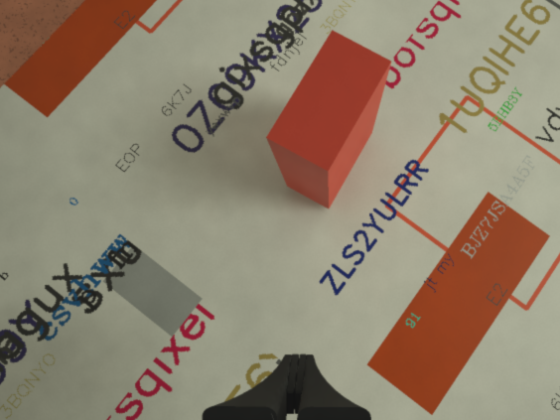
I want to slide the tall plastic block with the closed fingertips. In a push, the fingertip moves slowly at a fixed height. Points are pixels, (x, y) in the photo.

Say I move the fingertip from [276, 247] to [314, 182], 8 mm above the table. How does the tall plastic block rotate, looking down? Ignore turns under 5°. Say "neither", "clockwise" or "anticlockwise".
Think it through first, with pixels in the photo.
In the photo, it goes mostly up.
The center of mass is at [330, 134]. Projected to the push's height, it's at [330, 155].
The push's line passes through the center of mass.
Pushing up, through the center of mass, slides it with almost no turn.
Answer: neither
